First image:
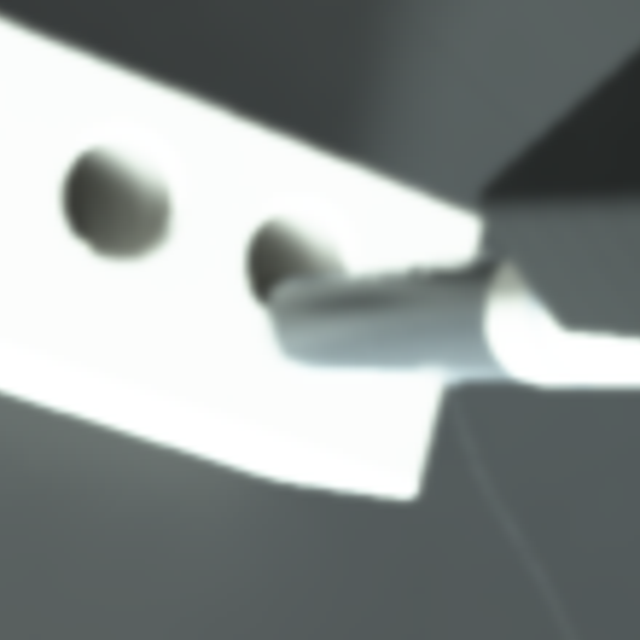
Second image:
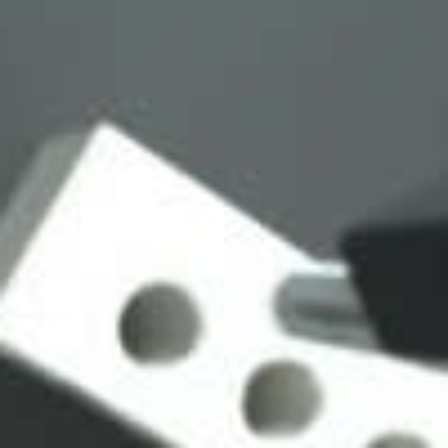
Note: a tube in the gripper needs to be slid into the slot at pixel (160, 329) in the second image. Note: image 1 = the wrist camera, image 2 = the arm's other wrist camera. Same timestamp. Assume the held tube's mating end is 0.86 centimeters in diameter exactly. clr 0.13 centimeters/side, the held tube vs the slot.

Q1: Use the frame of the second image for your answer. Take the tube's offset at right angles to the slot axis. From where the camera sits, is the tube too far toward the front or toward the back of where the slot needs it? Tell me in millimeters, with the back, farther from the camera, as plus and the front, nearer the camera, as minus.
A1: +9 mm

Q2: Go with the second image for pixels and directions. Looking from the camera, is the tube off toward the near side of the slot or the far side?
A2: Far side

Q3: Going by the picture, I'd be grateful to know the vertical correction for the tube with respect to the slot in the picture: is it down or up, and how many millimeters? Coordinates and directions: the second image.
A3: Down, 6 mm

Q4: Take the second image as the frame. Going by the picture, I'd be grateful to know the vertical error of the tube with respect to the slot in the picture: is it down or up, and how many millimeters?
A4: Up, 6 mm
